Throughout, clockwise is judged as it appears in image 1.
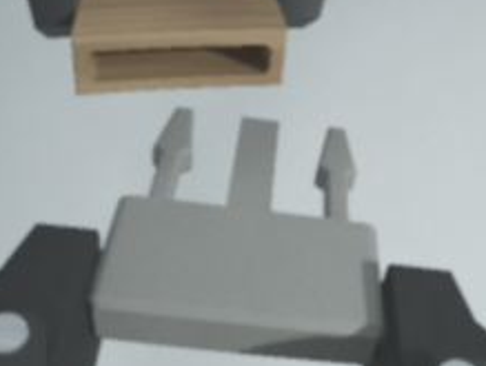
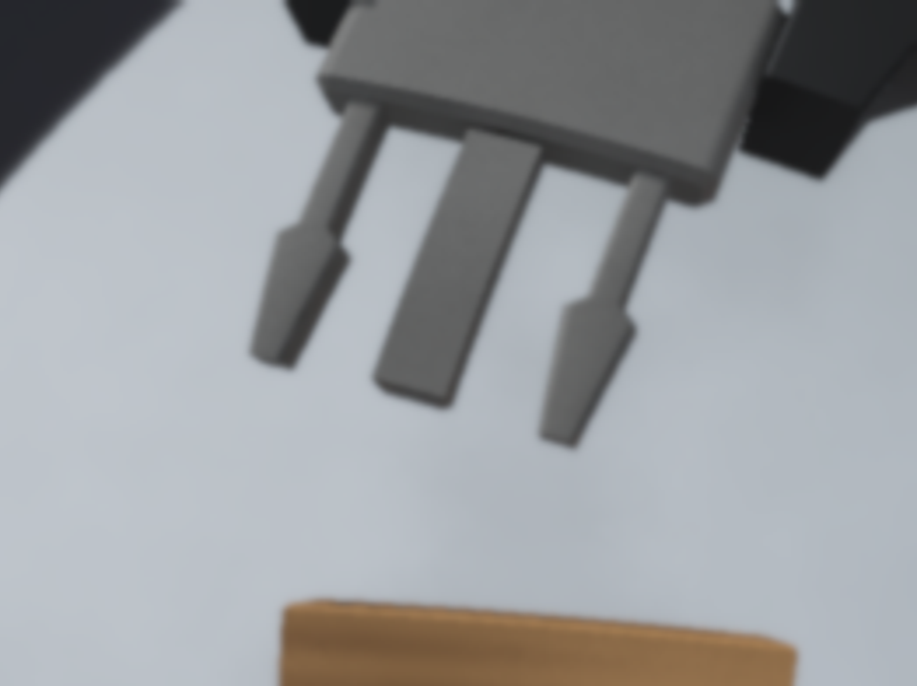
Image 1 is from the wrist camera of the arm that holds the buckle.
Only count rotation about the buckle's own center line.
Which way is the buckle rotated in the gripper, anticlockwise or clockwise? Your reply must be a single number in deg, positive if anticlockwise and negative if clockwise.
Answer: 0
